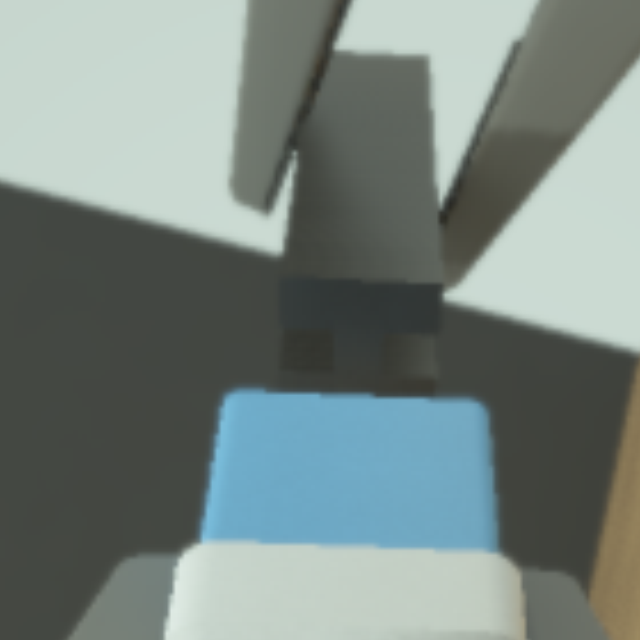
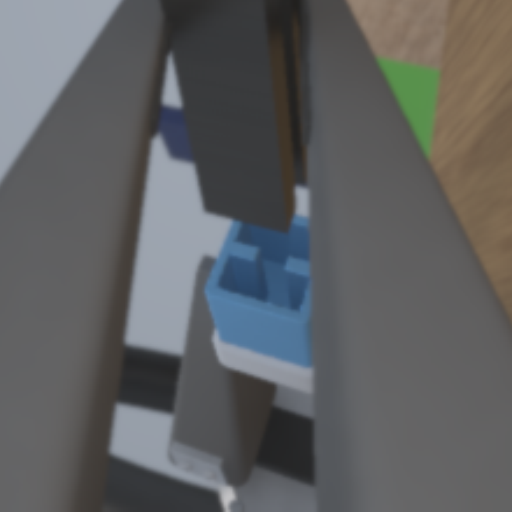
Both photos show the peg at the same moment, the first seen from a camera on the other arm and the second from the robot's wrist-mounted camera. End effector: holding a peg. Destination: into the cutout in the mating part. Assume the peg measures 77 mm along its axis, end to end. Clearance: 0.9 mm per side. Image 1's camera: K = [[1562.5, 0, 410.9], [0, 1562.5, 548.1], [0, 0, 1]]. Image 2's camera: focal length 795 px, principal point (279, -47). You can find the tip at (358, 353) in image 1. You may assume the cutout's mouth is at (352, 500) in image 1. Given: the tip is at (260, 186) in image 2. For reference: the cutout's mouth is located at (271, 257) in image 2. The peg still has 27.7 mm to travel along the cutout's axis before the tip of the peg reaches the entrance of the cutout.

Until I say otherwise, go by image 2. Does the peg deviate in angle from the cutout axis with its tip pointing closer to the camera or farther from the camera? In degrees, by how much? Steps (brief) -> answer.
If it were straight, the peg would be seen about 33° from end-on
It's seen about 36° from end-on
Its back end leans 36 - 33 = 3° farther from the camera, so its tip points closer to the camera
Answer: 3 degrees closer
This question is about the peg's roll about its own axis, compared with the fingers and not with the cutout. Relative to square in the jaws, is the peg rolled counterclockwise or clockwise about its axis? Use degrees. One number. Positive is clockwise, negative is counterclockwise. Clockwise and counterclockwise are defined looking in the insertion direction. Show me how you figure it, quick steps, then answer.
Across its tip, its midline runs from (220, 177) to (301, 196)
Square in the fingers, that would run from (217, 188) to (303, 184)
So it's rolled about 19° clockwise
Answer: 19
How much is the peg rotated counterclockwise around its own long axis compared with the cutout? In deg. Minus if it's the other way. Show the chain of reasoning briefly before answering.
Across its tip, its midline runs from (220, 177) to (301, 196)
Matched to the cutout, that would run from (220, 176) to (301, 196)
So it's rolled about 0°
Answer: 0
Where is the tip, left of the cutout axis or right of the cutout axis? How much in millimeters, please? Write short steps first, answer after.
Tip at (260, 186), cutout at (271, 257)
Gap along the axis ≈ 27.7 mm
Pushed straight in, it lands at (272, 255)
Its miss has a component of 1.0 px right
Scale that way ≈ 4.46 px/mm
Offset = 1.0 / 4.46 = 0.2 mm
Answer: 0.2 mm right
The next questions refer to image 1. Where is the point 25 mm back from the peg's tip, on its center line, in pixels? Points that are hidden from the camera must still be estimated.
(361, 257)
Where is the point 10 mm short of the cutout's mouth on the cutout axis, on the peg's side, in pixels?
(355, 441)
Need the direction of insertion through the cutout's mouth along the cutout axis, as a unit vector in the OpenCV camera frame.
[0.01, 0.62, -0.78]
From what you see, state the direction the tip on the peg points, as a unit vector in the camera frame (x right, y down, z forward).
[0.01, 0.57, -0.82]
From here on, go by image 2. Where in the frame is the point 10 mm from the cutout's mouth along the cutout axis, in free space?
(267, 234)
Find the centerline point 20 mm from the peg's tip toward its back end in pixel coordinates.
(251, 121)
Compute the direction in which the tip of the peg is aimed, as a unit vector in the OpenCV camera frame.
[0.07, 0.79, 0.61]
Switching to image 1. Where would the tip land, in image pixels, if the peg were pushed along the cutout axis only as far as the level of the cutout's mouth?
(352, 505)
